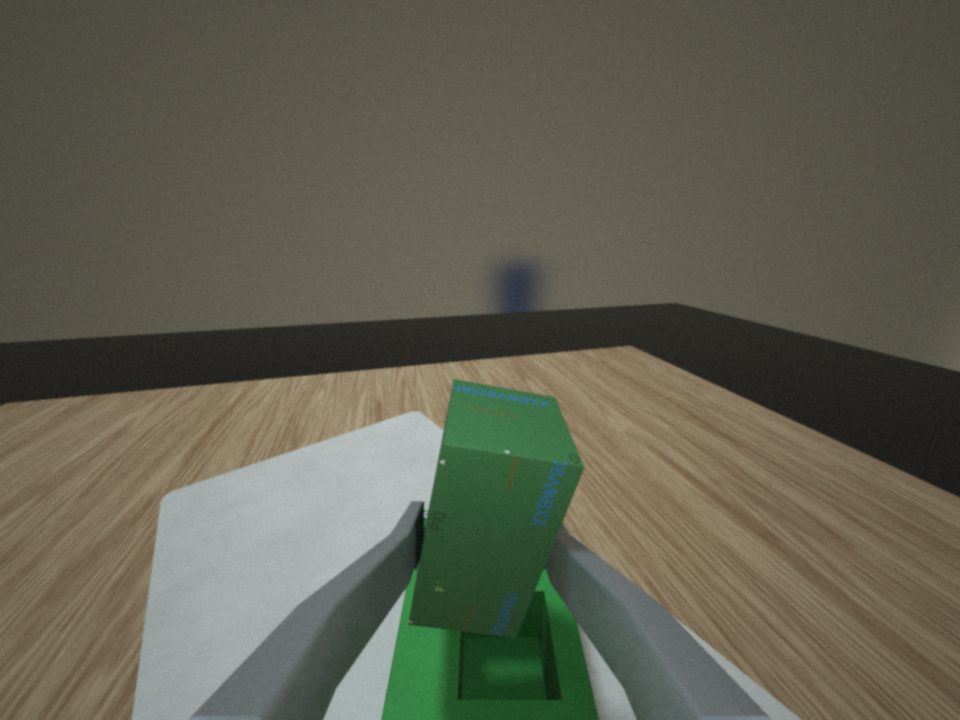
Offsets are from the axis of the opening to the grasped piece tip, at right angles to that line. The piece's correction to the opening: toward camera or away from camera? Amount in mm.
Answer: Toward camera, 6.0 mm.
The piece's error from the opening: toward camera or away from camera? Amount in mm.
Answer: Away from camera, 6.0 mm.
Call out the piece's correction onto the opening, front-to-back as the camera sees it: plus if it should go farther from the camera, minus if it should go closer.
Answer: -6.0 mm
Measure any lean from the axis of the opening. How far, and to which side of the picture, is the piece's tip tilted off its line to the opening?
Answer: 11.4° to the left
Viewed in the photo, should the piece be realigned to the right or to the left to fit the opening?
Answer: Right
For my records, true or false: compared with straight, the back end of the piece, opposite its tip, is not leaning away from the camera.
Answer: False
